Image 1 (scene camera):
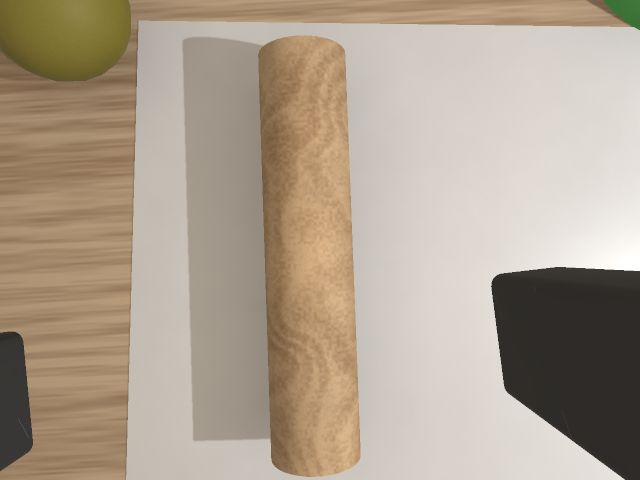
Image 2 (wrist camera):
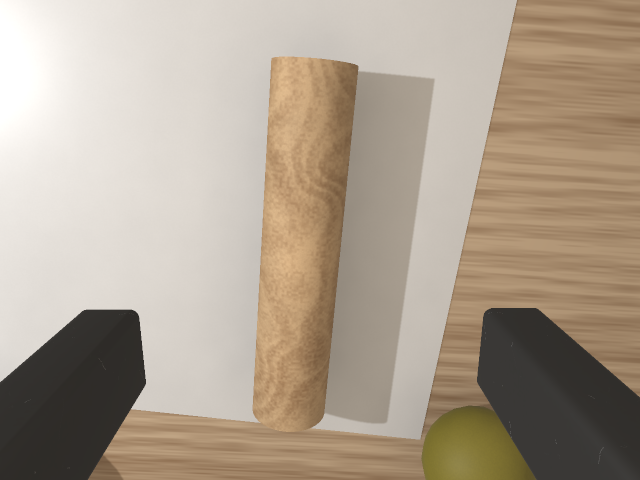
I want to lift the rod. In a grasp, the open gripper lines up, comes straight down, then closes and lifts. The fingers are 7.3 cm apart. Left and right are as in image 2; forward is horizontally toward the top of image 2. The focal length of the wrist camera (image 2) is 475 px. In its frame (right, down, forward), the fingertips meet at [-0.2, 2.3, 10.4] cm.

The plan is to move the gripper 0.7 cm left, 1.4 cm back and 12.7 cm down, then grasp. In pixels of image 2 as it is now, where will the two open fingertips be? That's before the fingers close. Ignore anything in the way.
[221, 248] and [372, 248]

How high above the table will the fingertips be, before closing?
2.3 cm

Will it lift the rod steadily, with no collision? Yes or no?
Yes

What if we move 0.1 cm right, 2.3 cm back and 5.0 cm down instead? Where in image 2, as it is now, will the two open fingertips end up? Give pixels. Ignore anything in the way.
[204, 340] and [424, 339]

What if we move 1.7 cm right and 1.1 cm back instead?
[225, 392] and [549, 390]

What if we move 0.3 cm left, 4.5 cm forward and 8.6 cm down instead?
[205, 125] and [403, 125]

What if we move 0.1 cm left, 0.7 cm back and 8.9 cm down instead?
[219, 257] and [401, 257]

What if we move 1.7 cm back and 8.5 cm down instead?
[221, 285] and [403, 284]

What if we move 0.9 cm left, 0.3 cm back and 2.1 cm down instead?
[139, 321] and [417, 320]

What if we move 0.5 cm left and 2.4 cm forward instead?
[108, 240] and [465, 240]
